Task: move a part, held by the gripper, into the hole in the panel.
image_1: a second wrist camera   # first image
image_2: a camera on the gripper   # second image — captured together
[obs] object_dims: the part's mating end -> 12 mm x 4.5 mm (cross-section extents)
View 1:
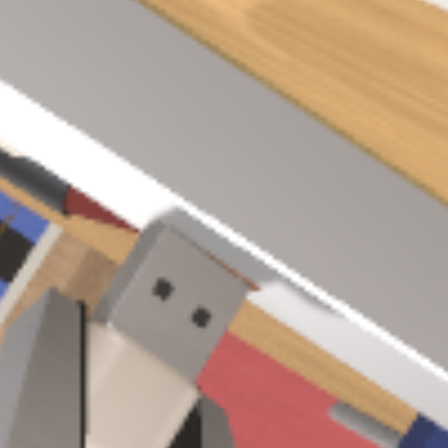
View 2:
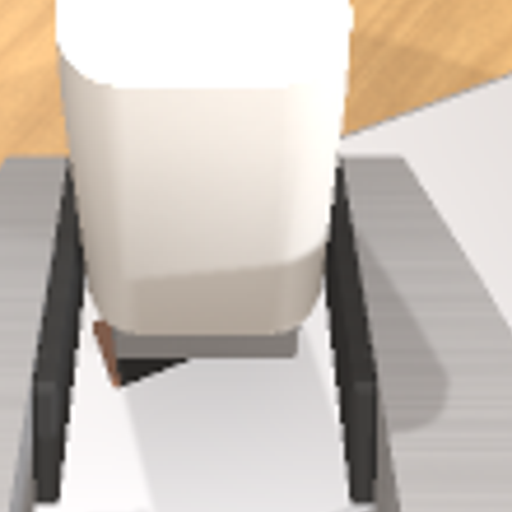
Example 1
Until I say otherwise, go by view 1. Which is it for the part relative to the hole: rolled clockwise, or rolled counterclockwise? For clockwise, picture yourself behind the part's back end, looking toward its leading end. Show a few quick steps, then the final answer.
Across its leading end, its midline runs from [158, 221] to [242, 285]
Matched to the hole, that would run from [151, 222] to [250, 285]
So it's rolled about 22° clockwise
Final answer: clockwise
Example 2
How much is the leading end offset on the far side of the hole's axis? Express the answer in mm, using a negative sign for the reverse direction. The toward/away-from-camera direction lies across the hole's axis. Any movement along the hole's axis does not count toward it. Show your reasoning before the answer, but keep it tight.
View 1: leading end at [201, 253], hole at [208, 258]
View 2: leading end at [205, 325], hole at [188, 322]
Let g be the gap along the axis, d the offset away from view 1's camera, and s the offset to the right in view 1
s ≈ -0.9 mm
In view 1 it looks 0.1 mm out along the axis: 0.98 g + 0.18 d = 0.1
In view 2 it looks -0.3 mm out along the axis: 0.36 g + 0.85 d - 0.39 s = -0.3
Solving: g = 0.3 mm, d = -0.9 mm
Final answer: -0.9
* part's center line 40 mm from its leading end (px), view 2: [203, 35]
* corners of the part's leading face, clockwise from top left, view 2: [116, 292], [294, 292], [296, 360], [114, 360]
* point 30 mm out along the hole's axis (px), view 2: [184, 110]
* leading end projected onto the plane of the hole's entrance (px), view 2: [205, 326]
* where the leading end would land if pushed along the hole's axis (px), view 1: [202, 252]
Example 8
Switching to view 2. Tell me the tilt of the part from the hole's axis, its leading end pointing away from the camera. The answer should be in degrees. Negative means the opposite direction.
1
